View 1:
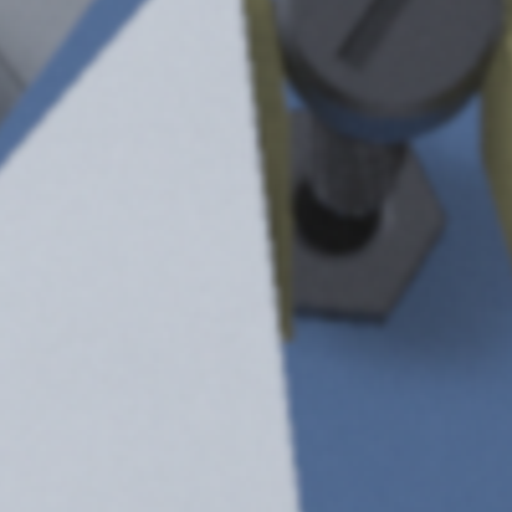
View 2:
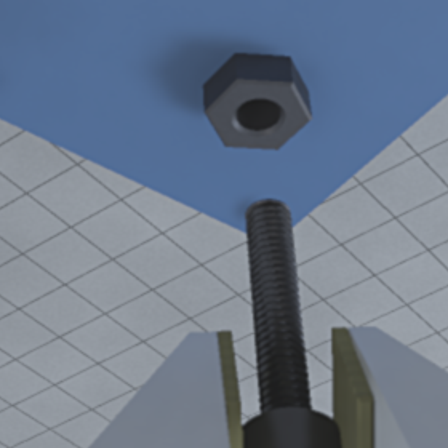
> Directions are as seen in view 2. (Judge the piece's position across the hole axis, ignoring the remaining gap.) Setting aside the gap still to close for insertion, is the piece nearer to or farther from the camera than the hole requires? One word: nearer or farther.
nearer
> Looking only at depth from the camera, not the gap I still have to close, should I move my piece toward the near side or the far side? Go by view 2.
Toward the far side.
